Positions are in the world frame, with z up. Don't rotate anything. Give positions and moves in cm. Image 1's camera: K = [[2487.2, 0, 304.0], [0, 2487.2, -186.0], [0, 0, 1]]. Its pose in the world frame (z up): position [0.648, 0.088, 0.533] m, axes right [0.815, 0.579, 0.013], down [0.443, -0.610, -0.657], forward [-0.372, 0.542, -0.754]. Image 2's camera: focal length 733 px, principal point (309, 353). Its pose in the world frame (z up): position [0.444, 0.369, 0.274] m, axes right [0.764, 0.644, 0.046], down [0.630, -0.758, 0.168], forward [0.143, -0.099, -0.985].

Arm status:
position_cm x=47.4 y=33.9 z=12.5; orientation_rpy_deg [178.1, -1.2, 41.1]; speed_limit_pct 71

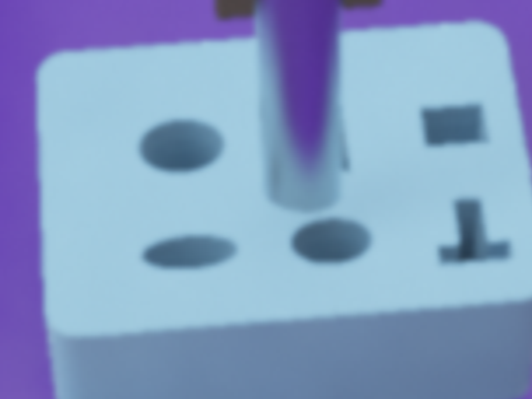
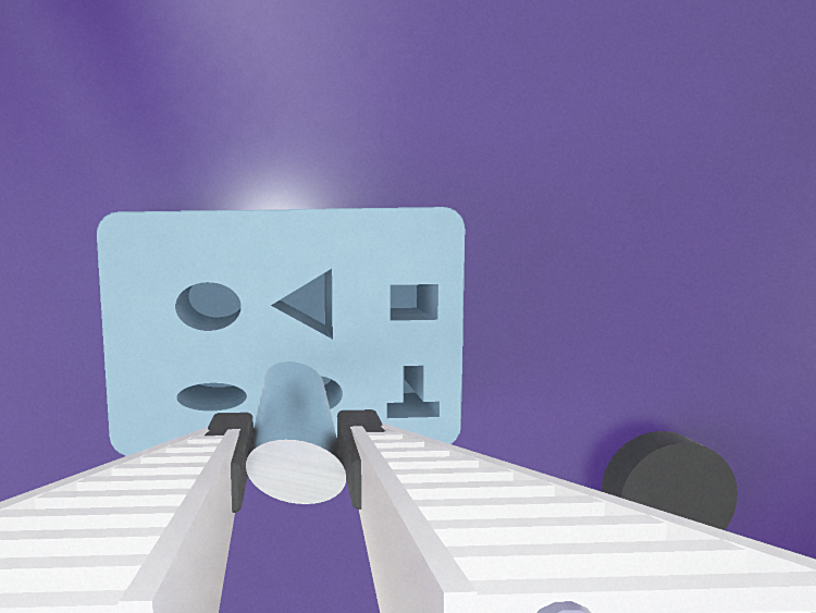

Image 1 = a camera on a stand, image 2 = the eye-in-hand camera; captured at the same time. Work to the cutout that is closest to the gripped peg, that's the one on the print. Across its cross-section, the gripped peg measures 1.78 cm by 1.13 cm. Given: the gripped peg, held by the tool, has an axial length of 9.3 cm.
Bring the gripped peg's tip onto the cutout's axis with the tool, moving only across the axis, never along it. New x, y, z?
x=48.3 y=33.8 z=12.5
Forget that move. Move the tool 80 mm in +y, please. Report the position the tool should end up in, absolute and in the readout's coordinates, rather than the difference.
x=47.4 y=41.9 z=12.5
